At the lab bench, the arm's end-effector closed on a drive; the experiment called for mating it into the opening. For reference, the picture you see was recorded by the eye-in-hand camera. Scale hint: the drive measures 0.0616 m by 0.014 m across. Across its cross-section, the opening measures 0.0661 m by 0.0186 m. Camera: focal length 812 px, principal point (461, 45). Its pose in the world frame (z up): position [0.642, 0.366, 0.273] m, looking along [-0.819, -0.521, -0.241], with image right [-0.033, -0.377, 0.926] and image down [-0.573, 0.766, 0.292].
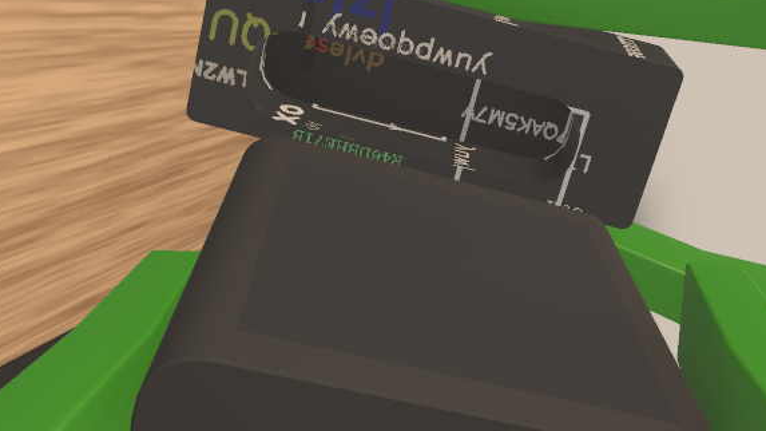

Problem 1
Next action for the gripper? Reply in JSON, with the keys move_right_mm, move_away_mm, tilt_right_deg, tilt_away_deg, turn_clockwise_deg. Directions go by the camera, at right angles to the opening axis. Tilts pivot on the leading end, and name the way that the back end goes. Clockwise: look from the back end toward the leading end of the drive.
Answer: {"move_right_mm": -5.8, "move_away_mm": -6.2, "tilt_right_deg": -6, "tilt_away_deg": 0, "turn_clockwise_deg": -3}
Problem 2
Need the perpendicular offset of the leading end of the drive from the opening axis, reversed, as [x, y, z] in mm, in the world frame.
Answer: [5.6, -2.6, -5.9]
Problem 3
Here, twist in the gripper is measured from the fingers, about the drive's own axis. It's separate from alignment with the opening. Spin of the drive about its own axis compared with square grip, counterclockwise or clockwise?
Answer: Clockwise
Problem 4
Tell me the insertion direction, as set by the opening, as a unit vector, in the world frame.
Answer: [-0.64, -0.71, -0.29]
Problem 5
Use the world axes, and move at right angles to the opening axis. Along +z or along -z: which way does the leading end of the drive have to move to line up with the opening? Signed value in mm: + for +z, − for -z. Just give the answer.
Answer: -6
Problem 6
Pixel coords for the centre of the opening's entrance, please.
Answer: (413, 109)
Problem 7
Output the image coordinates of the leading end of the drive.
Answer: (428, 214)
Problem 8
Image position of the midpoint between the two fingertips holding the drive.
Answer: (443, 307)
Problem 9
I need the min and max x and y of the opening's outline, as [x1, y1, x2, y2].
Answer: [247, 33, 579, 182]
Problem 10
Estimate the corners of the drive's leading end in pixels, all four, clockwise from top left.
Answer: (249, 126), (618, 220), (590, 293), (228, 207)
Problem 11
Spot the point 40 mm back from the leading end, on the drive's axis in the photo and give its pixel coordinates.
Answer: (443, 378)
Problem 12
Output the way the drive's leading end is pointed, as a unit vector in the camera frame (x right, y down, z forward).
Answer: [-0.08, -0.27, 0.96]
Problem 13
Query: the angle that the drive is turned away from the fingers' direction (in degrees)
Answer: 6°
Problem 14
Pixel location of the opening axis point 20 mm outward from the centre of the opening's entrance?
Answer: (404, 148)
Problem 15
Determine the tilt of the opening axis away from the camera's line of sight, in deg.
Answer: 20°
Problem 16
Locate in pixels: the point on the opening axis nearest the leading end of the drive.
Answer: (399, 172)
